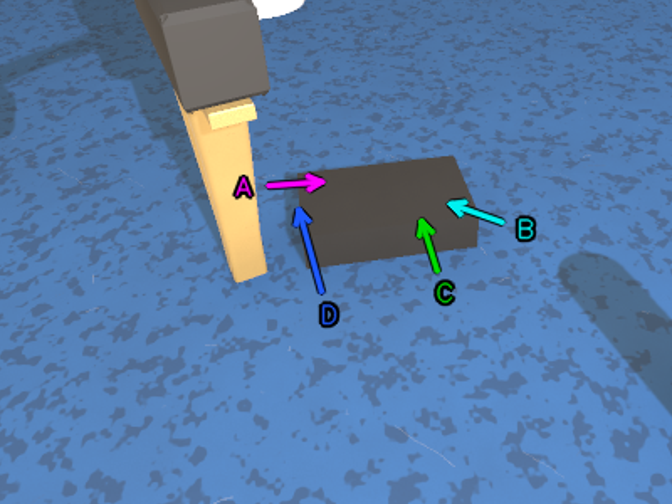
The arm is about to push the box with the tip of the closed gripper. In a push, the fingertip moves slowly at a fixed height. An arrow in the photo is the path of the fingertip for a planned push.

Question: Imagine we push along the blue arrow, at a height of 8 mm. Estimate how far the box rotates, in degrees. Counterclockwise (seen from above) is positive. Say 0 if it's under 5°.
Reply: -40
